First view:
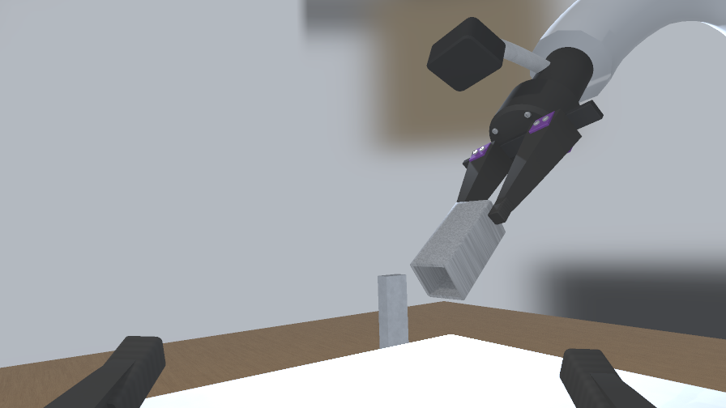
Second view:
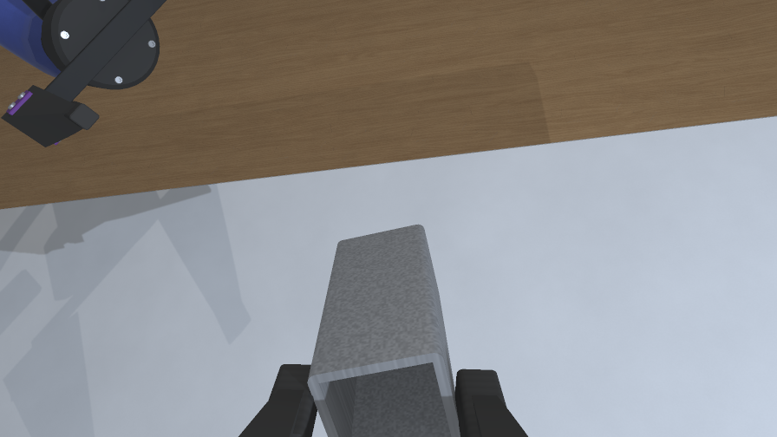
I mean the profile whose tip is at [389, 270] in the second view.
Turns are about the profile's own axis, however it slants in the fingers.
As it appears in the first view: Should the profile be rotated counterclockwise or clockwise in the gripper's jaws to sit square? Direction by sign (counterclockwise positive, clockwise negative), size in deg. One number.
+15
